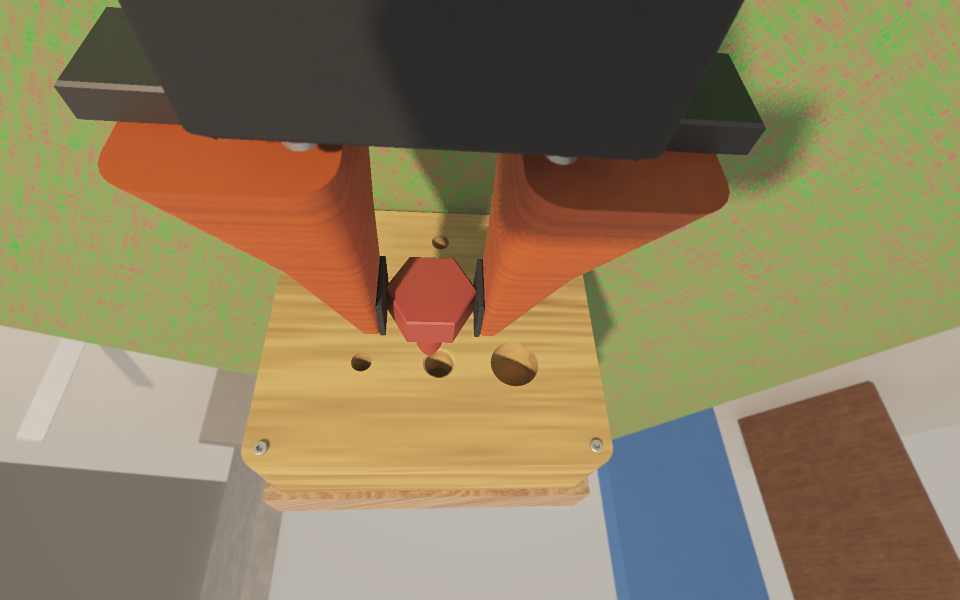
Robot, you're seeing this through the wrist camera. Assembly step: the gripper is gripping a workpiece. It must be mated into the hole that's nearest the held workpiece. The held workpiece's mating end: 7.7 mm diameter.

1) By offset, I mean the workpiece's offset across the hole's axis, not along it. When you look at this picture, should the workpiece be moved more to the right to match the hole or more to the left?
right
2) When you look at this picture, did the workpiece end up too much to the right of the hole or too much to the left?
left
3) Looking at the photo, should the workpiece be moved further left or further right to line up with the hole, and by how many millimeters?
Further right, 3.5 mm
